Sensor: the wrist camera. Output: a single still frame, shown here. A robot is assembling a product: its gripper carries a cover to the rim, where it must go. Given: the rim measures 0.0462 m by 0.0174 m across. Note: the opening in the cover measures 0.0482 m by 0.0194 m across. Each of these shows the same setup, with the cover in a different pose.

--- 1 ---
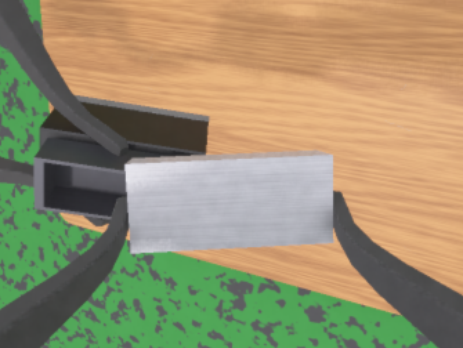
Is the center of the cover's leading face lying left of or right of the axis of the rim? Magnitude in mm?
32.1 mm right
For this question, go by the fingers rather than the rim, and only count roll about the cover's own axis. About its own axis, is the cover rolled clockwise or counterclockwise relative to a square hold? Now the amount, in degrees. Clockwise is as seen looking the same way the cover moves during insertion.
1° counterclockwise
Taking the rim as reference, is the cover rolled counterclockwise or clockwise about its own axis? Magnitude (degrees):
11° counterclockwise
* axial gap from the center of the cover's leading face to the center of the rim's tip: 6.0 mm

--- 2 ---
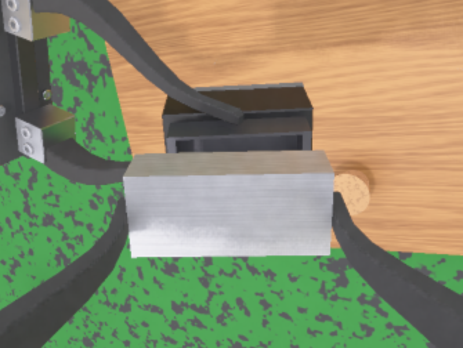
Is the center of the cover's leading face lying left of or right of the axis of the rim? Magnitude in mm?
3.4 mm left
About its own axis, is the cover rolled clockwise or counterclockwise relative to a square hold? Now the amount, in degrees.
0°
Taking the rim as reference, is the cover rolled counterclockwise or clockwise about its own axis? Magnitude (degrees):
1° clockwise
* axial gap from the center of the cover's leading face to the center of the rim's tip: 26.8 mm

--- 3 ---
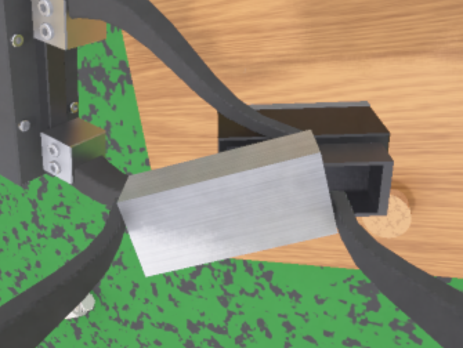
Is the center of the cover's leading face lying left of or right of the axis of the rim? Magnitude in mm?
22.1 mm left
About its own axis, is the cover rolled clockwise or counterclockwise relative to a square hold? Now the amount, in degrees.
14° counterclockwise
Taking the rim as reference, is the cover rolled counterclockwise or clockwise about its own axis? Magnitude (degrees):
14° counterclockwise
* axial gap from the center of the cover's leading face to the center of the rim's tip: 2.2 mm

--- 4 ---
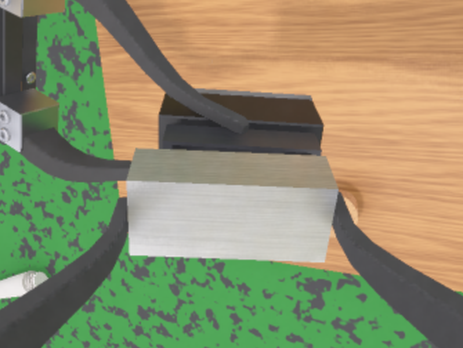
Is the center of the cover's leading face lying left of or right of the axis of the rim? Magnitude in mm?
3.4 mm left
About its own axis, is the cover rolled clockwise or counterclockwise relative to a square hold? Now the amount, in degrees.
5° clockwise
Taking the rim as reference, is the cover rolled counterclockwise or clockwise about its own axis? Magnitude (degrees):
1° counterclockwise
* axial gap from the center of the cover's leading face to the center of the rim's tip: 10.2 mm

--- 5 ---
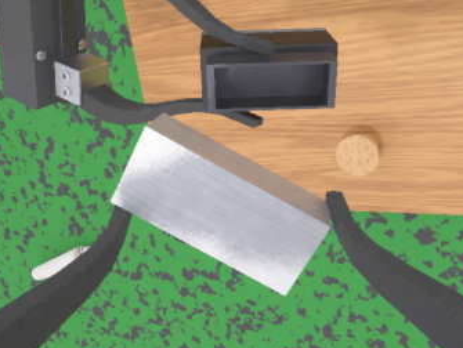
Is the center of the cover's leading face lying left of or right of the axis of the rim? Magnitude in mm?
18.2 mm left
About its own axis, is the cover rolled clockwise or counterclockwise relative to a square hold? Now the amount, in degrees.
29° clockwise
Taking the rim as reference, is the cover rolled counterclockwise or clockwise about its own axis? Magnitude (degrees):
28° clockwise
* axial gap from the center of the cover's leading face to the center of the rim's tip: 55.5 mm

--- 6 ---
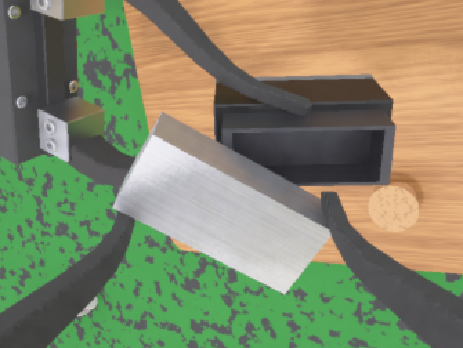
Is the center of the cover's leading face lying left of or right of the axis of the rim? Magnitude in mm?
23.5 mm left
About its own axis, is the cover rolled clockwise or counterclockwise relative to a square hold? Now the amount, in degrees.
32° clockwise
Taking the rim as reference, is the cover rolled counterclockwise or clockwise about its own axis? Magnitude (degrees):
32° clockwise
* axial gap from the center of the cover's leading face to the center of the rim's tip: 1.4 mm

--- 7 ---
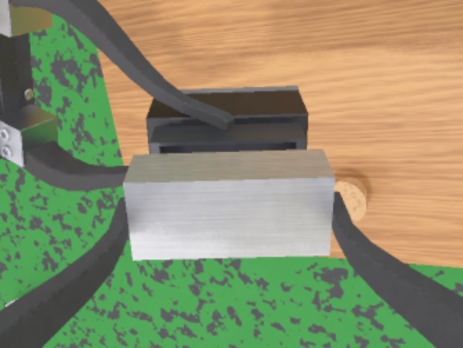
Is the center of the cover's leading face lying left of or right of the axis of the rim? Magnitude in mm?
0.0 mm
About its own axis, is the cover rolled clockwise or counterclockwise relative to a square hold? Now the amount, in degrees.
0°
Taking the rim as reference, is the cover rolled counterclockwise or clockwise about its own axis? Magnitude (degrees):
0°
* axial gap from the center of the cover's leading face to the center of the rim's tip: 13.9 mm
